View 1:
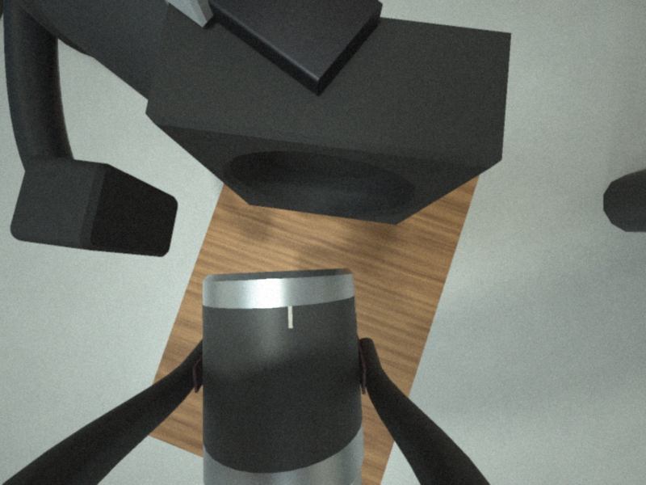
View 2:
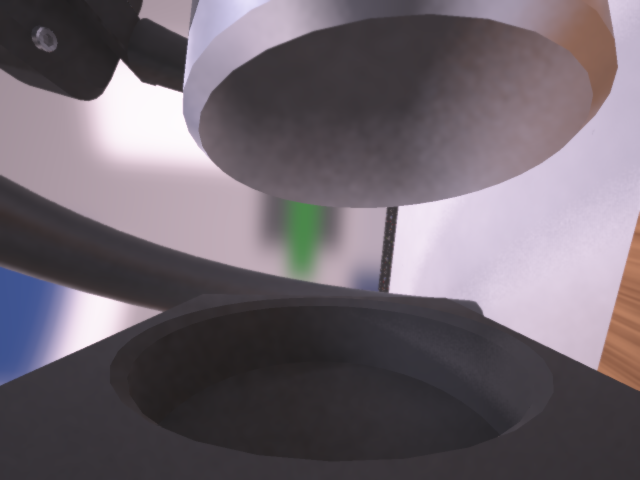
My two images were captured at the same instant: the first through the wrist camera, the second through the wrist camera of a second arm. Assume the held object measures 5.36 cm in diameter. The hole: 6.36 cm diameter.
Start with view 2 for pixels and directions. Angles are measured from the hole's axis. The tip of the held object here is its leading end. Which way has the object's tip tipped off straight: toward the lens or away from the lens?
Toward the lens, by 11°.

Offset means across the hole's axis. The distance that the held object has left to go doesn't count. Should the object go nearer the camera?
No

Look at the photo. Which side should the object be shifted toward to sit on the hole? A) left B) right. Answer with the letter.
A
